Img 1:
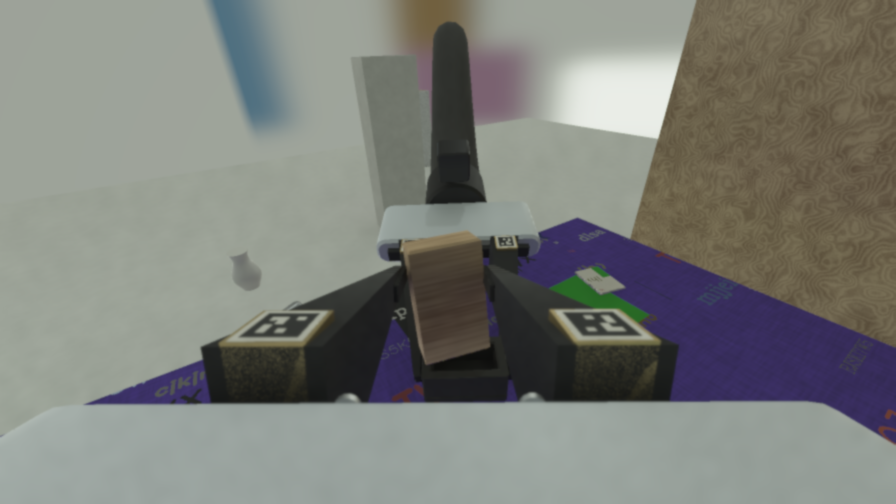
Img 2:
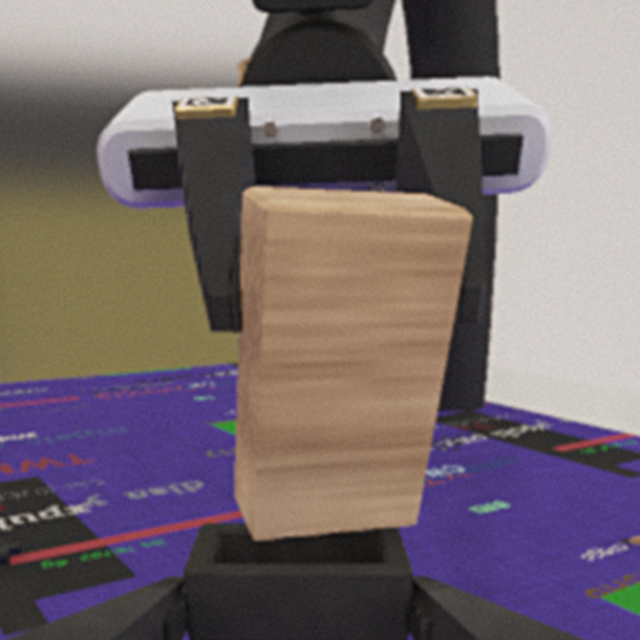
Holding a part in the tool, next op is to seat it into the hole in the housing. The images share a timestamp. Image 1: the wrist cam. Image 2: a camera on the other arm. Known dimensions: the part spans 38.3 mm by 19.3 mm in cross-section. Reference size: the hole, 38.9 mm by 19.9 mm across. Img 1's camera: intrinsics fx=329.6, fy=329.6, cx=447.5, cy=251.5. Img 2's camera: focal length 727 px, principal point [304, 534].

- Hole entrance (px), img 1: [464, 355]
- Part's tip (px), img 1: [454, 347]
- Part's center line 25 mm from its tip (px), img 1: [449, 311]
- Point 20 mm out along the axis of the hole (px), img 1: [463, 331]
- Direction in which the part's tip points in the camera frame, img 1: [0.11, 0.93, 0.34]
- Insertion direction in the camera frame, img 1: [0.04, 0.86, 0.51]
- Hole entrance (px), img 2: [298, 545]
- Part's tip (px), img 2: [323, 513]
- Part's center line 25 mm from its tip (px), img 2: [334, 414]
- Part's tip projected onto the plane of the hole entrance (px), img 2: [323, 544]
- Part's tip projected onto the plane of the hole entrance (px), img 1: [454, 356]
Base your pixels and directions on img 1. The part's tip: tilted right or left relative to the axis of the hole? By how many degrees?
4.4° right
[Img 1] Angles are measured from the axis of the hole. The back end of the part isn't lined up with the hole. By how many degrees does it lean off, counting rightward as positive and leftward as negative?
-4.4°
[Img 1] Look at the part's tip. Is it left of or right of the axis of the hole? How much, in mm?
5.9 mm left
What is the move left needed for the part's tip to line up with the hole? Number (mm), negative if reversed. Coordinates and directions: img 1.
-5.9
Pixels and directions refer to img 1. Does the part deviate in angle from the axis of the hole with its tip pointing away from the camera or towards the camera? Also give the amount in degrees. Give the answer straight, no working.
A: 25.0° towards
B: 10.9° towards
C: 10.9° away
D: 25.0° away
B
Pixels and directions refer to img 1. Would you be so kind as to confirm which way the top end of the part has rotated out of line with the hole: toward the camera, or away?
Away
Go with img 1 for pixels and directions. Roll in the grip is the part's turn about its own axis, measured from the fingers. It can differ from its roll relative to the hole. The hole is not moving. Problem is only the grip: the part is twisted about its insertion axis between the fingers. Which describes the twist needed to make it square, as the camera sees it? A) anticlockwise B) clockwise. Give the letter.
B
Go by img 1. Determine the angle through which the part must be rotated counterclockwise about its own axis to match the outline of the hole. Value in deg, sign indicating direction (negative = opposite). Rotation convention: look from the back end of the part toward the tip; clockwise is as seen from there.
-17.0
